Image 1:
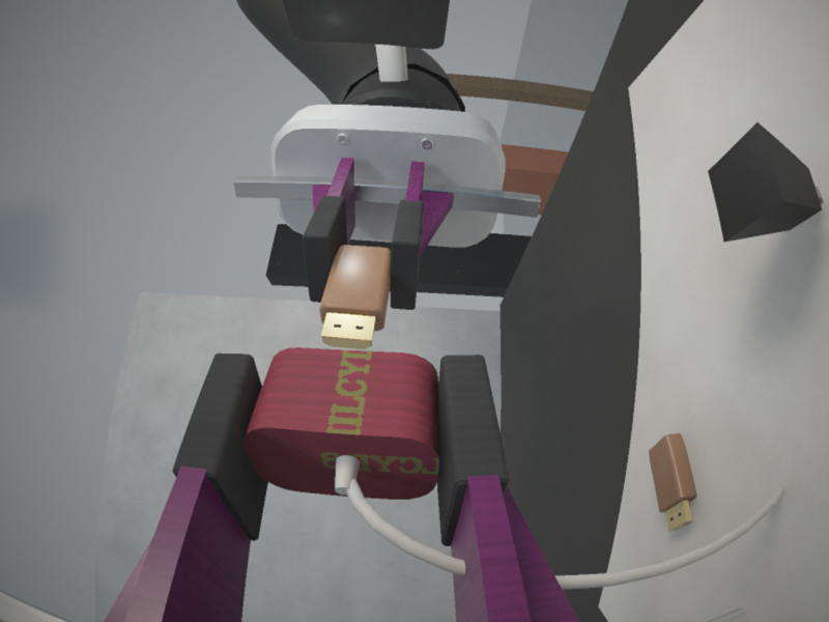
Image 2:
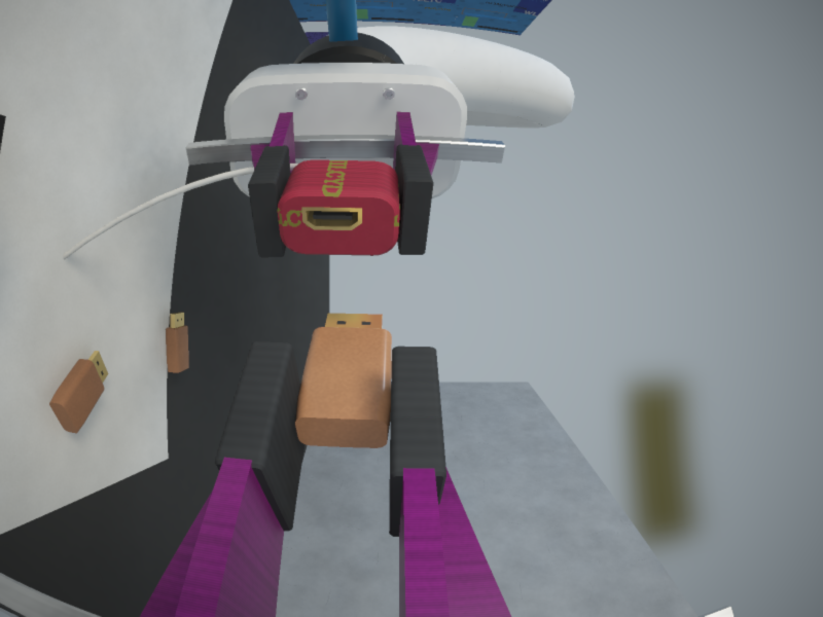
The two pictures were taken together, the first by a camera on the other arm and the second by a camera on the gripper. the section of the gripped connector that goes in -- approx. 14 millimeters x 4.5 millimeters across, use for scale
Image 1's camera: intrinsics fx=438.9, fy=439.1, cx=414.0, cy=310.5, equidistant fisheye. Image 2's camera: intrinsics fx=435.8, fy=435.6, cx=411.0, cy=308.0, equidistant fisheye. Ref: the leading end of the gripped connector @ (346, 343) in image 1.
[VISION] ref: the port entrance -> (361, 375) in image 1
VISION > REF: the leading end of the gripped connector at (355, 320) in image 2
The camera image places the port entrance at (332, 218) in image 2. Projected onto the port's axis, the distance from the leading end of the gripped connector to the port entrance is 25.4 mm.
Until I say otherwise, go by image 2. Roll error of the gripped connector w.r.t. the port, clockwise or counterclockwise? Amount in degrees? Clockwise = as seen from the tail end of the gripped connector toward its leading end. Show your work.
Across its leading end, its midline runs from (328, 319) to (382, 320)
Matched to the port, that would run from (328, 318) to (382, 321)
So it's rolled about 2° counterclockwise
=> counterclockwise, 2°

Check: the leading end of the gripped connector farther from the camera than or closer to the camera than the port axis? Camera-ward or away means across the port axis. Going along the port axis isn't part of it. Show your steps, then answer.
Image 2: leading end at (355, 320), port at (332, 218)
Image 1: leading end at (346, 343), port at (361, 375)
Let g be the gap along the axis, d the offset away from image 2's camera, and s the offset to the right in image 2
s ≈ 9.5 mm
In image 2 it looks 24.5 mm out along the axis: 0.53 g + 0.84 d - 0.06 s = 24.5
In image 1 it looks 8.0 mm out along the axis: 0.74 g - 0.65 d - 0.19 s = 8.0
Solving: g = 25.4 mm, d = 13.8 mm
=> farther

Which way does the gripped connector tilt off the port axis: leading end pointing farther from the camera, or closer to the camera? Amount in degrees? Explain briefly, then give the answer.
If it were straight, the gripped connector would be seen about 45° from end-on
It's seen about 37° from end-on
Its tail end leans 45 - 37 = 8° closer to the camera, so its leading end points farther from the camera
=> farther, 8°

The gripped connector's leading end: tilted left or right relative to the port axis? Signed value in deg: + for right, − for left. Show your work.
Leading end at (355, 320)
30 mm back along its center line: (344, 406)
If it were straight, that would be at (349, 419)
The difference has a component of 7.0 px left
At about 4.76 px/mm, that's 7.0 / 4.76 = 1.5 mm
Its tail end leans asin(1.5 / 30) = 3° that way, so its leading end points right
=> +3
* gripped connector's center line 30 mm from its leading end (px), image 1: (362, 271)
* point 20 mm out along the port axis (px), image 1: (370, 315)
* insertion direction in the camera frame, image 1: [-0.03, 0.62, -0.78]
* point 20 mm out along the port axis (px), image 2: (324, 261)
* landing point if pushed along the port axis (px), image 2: (359, 260)
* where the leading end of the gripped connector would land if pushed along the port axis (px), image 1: (331, 416)
